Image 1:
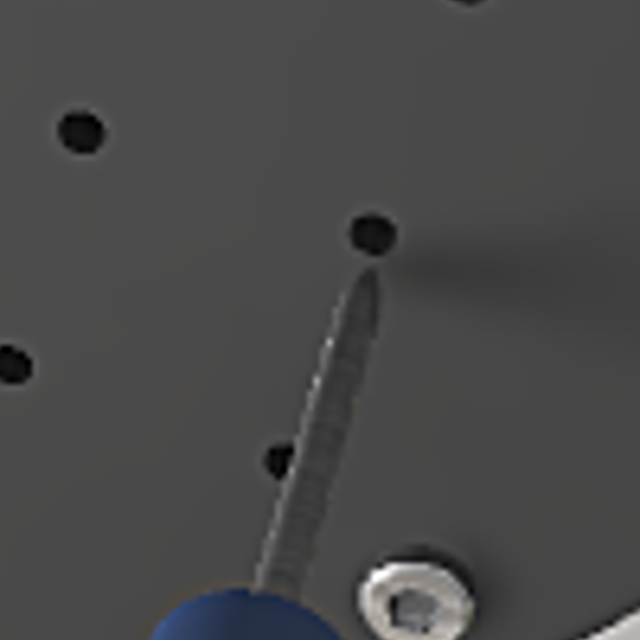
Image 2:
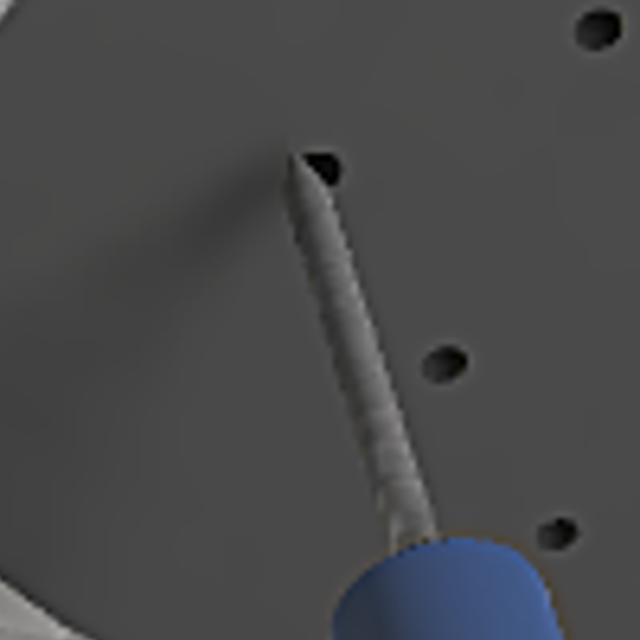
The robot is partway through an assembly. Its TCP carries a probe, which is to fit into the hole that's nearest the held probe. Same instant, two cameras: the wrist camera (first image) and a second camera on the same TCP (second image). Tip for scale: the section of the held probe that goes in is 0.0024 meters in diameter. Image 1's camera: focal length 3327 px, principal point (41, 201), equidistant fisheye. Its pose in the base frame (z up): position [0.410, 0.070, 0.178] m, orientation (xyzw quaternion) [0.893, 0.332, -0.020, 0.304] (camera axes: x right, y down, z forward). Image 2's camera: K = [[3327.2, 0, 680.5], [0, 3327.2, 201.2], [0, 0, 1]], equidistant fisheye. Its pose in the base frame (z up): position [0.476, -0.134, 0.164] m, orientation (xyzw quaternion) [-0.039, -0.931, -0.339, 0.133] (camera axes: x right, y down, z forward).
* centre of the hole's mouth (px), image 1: (373, 234)
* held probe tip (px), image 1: (371, 267)
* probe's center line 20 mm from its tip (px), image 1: (309, 485)
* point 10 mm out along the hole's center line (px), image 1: (343, 337)
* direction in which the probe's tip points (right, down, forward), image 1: [0.24, -0.53, 0.81]
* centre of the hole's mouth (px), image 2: (317, 172)
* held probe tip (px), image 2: (293, 154)
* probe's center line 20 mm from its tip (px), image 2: (370, 403)
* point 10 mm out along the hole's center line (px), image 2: (354, 291)
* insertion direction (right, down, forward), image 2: [-0.27, -0.62, 0.74]
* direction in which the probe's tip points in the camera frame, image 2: [-0.27, -0.62, 0.74]
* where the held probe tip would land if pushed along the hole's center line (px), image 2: (292, 152)
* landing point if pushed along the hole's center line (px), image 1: (372, 265)

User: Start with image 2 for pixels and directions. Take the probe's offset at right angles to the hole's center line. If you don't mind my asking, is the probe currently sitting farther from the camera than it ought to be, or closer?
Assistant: closer

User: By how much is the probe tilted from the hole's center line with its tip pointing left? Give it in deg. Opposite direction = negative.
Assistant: 0
